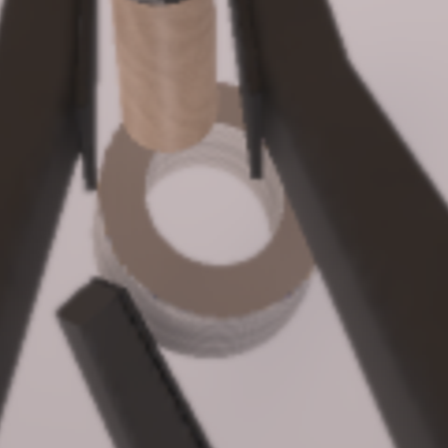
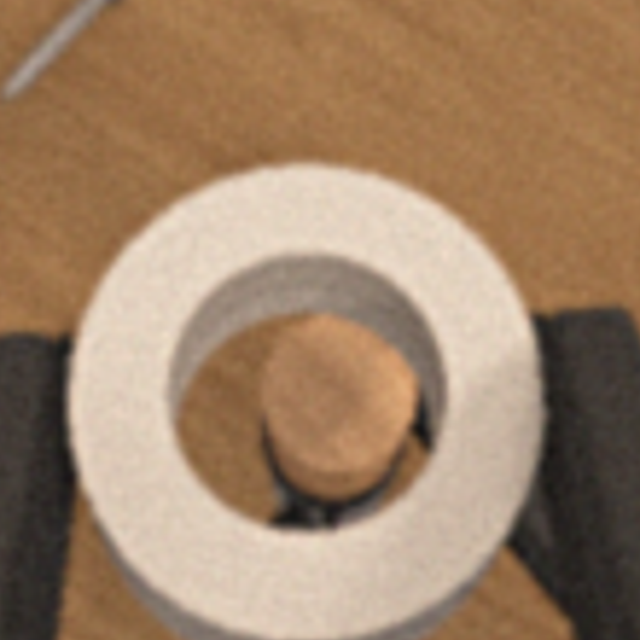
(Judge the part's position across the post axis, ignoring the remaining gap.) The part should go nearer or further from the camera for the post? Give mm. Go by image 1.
Further, 1.8 mm.

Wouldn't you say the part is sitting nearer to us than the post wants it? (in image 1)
Yes

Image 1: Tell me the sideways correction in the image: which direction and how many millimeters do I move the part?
Left, 5.2 mm

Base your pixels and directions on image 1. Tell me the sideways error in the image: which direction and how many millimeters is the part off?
Right, 5.2 mm

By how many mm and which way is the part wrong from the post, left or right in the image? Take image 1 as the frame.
5.2 mm right

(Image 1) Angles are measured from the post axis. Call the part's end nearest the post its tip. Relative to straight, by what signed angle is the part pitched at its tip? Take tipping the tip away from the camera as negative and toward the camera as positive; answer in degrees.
+6°

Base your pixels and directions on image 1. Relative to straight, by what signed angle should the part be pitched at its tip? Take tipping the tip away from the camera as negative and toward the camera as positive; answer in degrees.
-6°

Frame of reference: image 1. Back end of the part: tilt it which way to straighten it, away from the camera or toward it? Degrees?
Toward the camera, 6°

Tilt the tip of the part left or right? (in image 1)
Left

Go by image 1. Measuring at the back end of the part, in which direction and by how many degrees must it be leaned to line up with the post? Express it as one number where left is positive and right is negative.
-8°
